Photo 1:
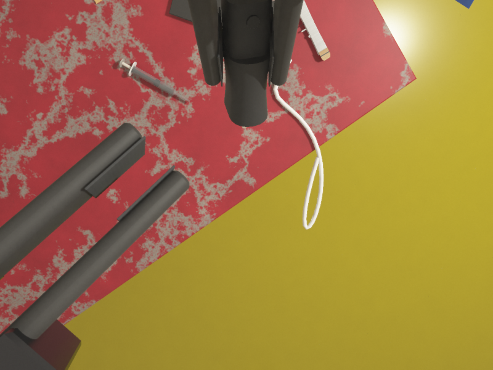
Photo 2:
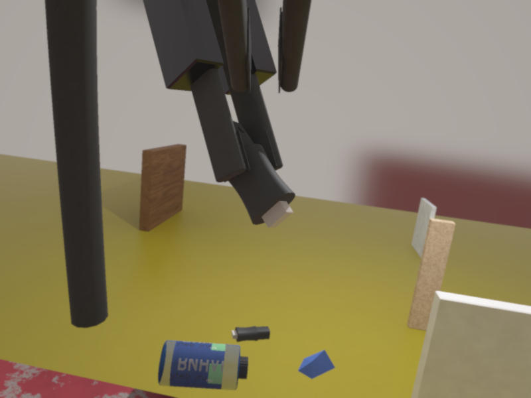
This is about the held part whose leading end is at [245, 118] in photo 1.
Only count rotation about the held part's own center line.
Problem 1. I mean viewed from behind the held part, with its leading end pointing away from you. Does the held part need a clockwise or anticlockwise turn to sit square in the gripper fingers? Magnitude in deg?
Clockwise, 15°

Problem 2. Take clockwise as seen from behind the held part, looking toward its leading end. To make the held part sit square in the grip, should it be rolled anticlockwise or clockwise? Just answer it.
Clockwise
